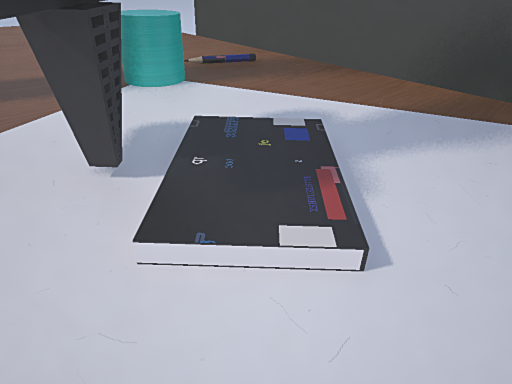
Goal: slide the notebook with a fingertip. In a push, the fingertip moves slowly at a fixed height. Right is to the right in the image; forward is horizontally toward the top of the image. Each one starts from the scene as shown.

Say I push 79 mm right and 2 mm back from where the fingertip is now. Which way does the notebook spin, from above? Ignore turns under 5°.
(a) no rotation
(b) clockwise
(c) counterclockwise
a

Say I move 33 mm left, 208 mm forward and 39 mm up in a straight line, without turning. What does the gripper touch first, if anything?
The cylinder

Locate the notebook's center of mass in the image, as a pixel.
(255, 171)

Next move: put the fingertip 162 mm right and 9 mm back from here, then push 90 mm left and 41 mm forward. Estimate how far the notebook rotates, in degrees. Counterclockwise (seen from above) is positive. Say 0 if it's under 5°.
35

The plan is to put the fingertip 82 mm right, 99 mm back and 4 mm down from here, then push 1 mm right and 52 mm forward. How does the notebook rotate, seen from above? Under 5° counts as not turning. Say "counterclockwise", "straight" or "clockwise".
straight

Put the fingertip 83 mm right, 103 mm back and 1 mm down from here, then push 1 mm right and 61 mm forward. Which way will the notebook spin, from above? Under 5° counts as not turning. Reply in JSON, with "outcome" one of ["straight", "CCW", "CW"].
{"outcome": "straight"}

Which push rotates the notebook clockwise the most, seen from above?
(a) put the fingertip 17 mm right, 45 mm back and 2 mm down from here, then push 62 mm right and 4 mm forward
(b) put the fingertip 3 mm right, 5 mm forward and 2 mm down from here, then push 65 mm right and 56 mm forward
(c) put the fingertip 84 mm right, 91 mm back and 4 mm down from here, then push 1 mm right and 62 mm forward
(b)

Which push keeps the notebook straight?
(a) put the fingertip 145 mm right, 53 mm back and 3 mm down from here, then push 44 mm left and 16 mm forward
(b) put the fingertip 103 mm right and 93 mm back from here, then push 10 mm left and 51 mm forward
(b)

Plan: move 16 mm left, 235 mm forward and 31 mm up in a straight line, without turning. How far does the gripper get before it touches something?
About 179 mm
